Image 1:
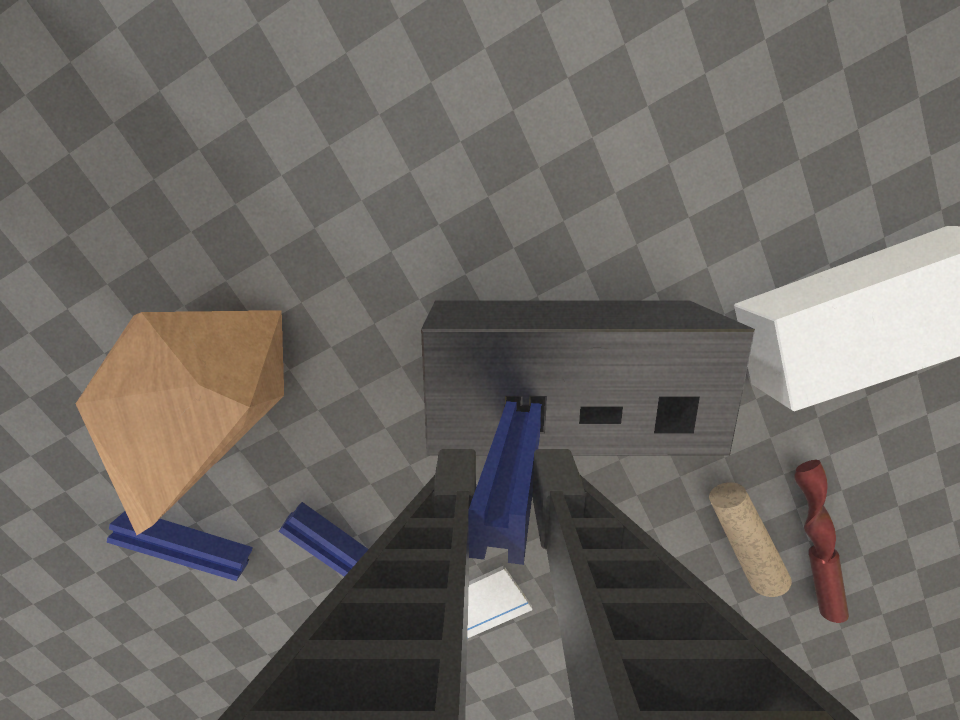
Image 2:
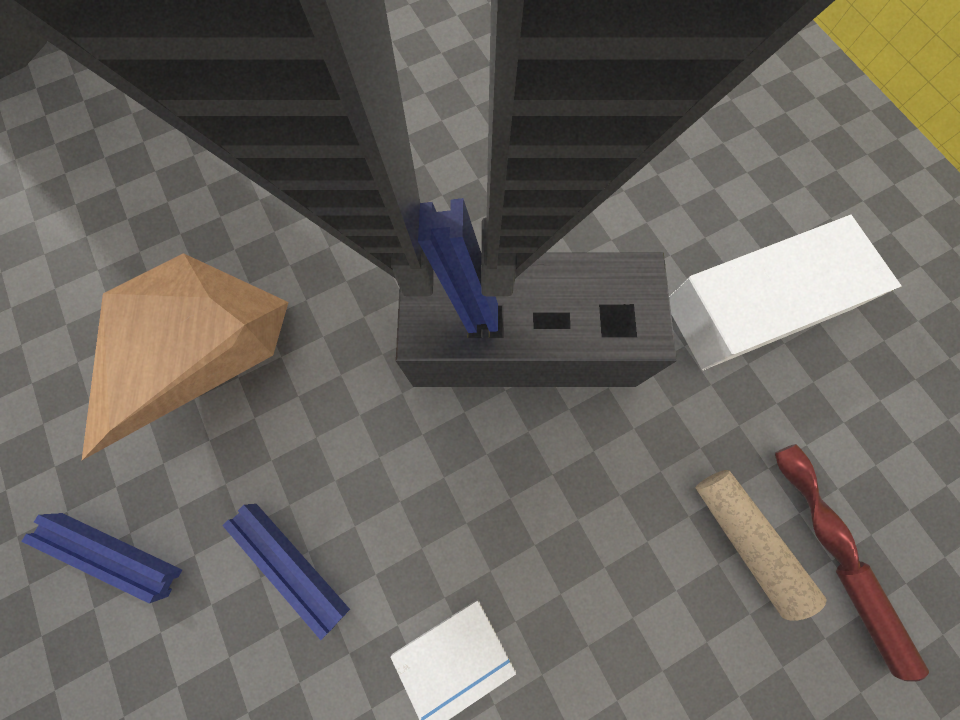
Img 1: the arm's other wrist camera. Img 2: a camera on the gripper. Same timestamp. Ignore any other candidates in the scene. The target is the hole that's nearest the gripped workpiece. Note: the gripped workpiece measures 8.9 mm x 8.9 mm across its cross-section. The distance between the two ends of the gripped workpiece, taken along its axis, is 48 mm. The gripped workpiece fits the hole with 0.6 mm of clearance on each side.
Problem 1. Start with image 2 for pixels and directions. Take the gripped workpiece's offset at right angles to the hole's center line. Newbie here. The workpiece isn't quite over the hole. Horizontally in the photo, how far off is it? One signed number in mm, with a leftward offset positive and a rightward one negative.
+1 mm

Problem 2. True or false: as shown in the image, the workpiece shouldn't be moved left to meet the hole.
True

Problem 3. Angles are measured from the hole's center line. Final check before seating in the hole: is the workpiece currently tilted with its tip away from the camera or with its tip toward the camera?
It is tilted with its tip 3° toward the camera.

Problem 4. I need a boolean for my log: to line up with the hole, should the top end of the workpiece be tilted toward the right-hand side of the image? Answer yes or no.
yes

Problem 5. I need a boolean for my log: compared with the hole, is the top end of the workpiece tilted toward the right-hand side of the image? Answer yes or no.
no
